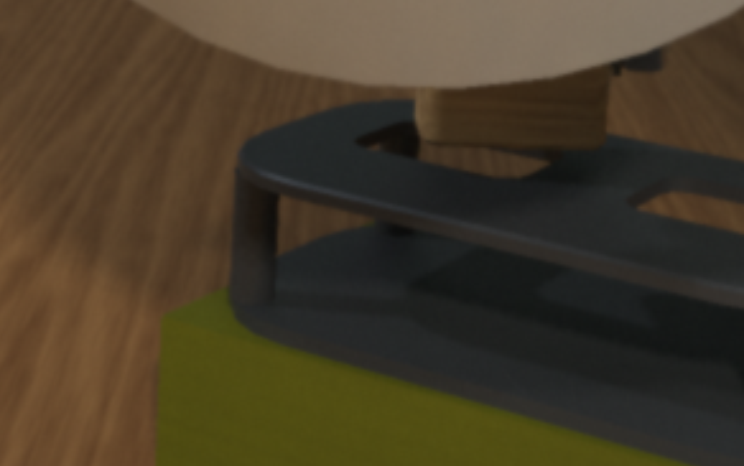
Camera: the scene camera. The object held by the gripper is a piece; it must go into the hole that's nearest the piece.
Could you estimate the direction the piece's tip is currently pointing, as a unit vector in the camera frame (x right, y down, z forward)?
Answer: [-0.06, 0.99, 0.14]
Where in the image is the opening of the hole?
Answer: (459, 147)
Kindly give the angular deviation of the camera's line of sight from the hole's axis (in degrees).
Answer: 74°
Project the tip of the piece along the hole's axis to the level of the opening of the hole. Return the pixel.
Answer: (506, 158)
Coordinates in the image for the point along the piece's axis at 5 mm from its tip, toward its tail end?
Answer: (511, 89)
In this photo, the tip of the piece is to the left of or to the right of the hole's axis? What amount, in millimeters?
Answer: right, 5.3 mm
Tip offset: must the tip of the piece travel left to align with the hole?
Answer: yes
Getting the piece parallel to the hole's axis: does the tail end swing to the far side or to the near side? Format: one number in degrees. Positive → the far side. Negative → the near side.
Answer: 0
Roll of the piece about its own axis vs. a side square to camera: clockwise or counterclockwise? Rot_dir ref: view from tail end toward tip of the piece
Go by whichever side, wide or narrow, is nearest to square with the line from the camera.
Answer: counterclockwise
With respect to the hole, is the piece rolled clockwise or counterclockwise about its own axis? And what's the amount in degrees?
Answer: counterclockwise, 36°
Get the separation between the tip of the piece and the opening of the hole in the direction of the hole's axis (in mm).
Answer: 2.8 mm
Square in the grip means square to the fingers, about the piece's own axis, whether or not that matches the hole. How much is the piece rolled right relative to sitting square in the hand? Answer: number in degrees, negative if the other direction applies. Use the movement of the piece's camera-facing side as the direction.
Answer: +18
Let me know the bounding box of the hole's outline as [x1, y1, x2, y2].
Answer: [342, 117, 574, 181]
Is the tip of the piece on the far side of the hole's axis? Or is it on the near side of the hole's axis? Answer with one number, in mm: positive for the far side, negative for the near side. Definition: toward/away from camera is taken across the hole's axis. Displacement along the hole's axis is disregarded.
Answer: -3.1
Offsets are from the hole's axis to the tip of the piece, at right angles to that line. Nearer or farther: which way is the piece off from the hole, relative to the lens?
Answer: Nearer
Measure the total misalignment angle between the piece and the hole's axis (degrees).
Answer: 0°
